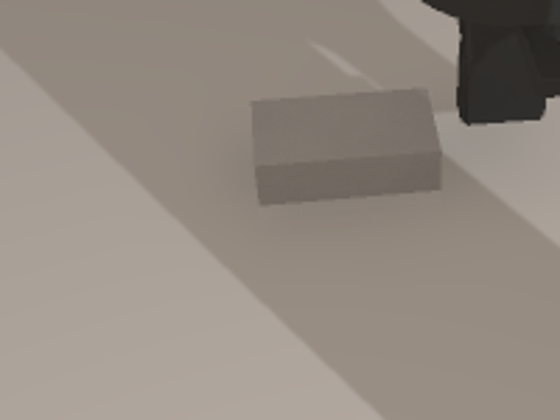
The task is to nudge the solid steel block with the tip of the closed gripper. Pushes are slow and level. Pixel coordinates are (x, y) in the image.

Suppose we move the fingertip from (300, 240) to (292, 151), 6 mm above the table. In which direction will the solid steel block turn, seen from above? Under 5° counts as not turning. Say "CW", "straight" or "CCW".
CW
